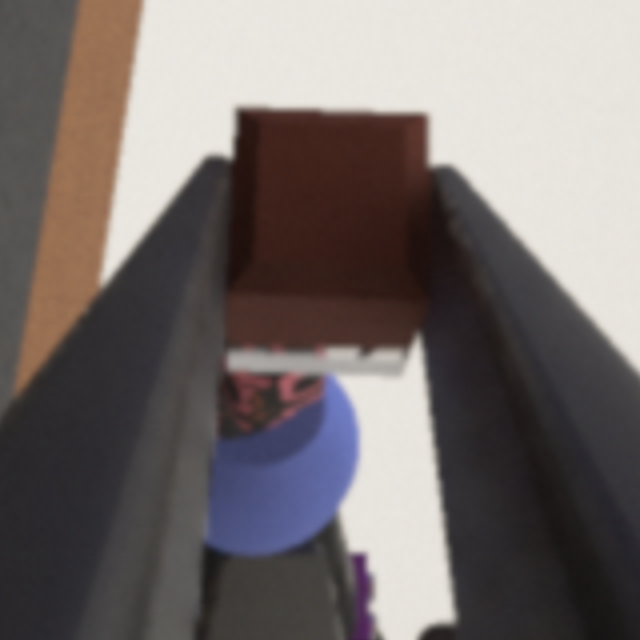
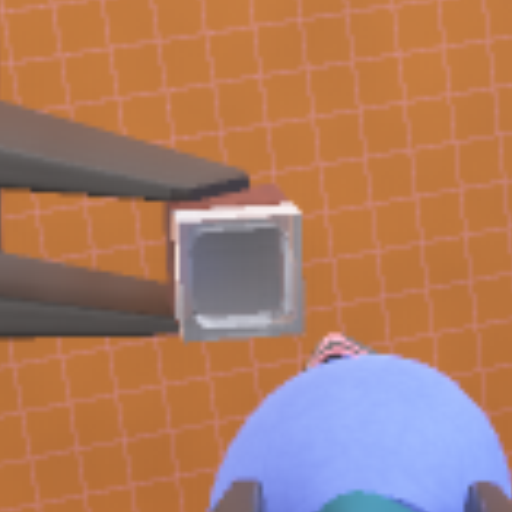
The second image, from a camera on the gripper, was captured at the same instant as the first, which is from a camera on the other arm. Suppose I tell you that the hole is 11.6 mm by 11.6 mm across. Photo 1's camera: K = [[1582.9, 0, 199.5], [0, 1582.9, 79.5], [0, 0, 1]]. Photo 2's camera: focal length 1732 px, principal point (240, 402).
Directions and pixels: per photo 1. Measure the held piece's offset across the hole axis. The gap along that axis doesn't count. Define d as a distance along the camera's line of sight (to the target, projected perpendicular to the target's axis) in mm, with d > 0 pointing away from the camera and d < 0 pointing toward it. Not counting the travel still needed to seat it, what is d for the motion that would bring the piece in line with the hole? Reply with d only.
-5.5
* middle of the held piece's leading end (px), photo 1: (266, 340)
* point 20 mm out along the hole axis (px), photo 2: (264, 317)
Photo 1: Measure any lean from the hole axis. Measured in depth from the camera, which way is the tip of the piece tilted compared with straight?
Away from the camera
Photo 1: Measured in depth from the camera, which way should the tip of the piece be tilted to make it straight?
Toward the camera
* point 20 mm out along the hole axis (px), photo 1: (307, 350)
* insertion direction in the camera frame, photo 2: [-0.12, -0.28, 0.95]
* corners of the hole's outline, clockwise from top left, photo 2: (190, 232), (289, 226), (292, 323), (195, 330)
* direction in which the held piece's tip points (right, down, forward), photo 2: [0.04, -0.28, 0.96]
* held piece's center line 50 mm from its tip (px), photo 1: (258, 494)
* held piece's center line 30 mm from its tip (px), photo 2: (356, 503)
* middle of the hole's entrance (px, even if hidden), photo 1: (316, 290)
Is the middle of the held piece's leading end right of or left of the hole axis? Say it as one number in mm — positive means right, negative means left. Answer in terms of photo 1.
-4.3
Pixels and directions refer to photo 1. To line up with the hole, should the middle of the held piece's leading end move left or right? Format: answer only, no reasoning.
right
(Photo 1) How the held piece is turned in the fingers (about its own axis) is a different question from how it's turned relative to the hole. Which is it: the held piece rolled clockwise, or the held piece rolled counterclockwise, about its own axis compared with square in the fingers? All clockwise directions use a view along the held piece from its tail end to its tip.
clockwise
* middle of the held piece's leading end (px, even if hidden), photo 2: (350, 397)
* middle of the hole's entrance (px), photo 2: (241, 278)
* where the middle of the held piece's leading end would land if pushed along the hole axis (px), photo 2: (292, 308)
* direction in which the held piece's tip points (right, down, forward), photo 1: [-0.01, -0.55, -0.83]
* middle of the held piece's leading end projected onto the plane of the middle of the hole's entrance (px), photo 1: (272, 223)
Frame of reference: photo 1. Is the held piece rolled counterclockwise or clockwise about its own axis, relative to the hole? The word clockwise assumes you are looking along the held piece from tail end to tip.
clockwise
